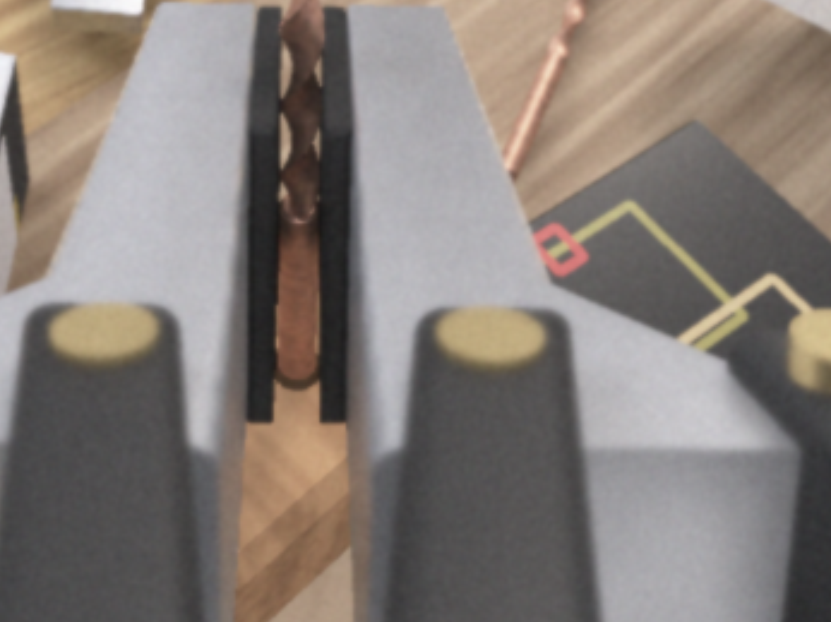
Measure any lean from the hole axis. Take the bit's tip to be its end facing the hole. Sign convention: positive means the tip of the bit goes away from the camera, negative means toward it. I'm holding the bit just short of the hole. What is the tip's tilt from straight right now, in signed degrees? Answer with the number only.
-2
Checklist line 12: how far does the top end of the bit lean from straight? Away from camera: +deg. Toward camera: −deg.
2°
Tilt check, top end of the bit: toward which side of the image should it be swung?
Right
